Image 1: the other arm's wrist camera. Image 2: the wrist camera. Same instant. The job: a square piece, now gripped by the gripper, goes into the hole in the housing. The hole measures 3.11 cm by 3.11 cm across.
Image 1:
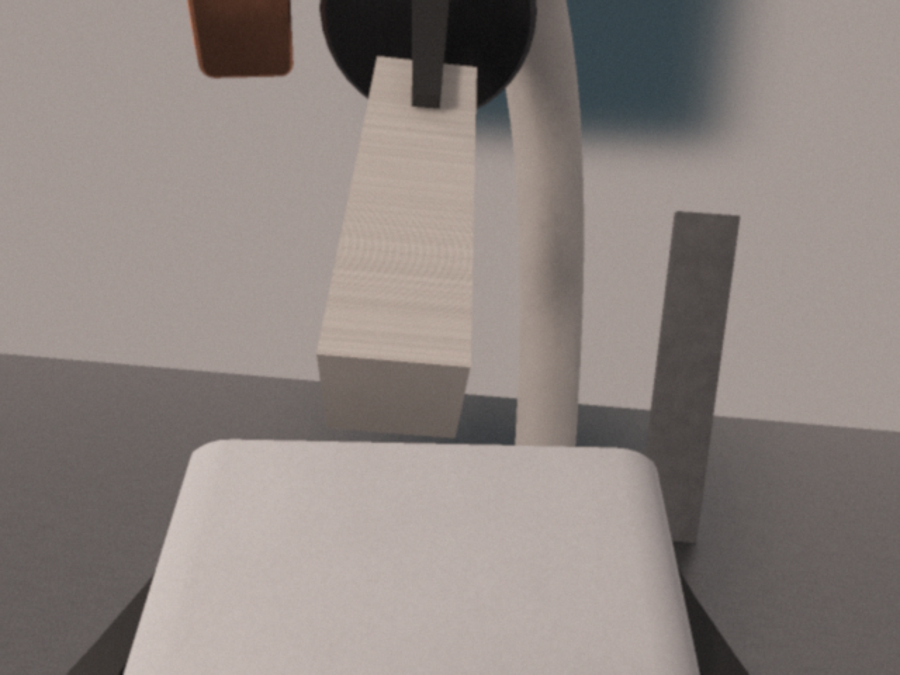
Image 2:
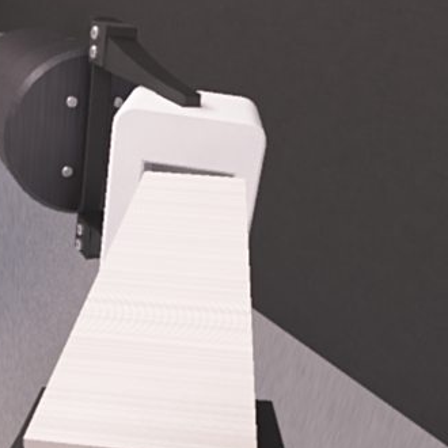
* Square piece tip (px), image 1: (392, 400)
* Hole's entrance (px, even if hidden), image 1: (421, 514)
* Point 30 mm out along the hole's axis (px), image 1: (428, 377)
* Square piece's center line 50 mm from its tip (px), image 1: (410, 234)
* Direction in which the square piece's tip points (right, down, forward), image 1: [-0.04, 0.80, -0.60]
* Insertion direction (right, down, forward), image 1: [-0.02, 0.78, -0.62]
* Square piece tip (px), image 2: (192, 221)
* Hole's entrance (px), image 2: (183, 211)
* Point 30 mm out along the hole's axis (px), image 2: (177, 247)
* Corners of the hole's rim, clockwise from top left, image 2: (144, 162), (234, 175), (220, 257), (134, 244)
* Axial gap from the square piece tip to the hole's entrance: 26.2 mm
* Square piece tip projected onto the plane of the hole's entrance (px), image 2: (195, 192)
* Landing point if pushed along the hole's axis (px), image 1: (381, 520)

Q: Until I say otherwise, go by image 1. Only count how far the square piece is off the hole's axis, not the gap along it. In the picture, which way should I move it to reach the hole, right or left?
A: right

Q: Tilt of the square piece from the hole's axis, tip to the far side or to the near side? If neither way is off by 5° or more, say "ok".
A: ok

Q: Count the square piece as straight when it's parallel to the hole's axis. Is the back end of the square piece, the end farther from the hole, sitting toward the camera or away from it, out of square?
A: Toward the camera

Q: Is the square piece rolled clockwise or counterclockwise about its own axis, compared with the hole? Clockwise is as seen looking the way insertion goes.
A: Counterclockwise

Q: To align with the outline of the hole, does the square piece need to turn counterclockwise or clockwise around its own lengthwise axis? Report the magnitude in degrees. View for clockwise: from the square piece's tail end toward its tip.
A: Clockwise, 5°

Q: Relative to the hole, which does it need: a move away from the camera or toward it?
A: toward

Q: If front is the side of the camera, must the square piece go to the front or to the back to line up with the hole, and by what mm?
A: To the front, 3.7 mm.

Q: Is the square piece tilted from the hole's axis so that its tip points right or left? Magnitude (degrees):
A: Left, 1°

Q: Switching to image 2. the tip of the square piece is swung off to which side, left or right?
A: right

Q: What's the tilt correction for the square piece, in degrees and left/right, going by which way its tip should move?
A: 2° left
